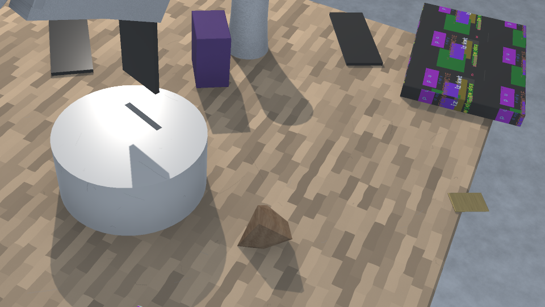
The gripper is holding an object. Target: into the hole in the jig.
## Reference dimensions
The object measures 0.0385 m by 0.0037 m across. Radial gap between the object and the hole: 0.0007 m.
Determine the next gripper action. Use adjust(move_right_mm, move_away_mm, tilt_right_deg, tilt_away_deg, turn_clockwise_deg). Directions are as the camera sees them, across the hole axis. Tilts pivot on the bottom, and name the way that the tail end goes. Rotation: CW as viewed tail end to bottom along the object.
adjust(0.0, 0.0, 0, 0, 0)
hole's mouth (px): (143, 116)
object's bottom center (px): (140, 81)
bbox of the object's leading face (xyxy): [122, 68, 159, 94]
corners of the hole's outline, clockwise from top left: (124, 105), (129, 102), (162, 127), (156, 130)
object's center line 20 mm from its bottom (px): (139, 58)
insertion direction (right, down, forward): [-0.09, 0.73, 0.68]
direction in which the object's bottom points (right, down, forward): [-0.10, 0.73, 0.68]
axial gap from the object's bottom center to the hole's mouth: 34 mm
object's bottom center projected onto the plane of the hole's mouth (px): (143, 116)
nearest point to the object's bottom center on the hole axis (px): (140, 81)
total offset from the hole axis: 0 mm
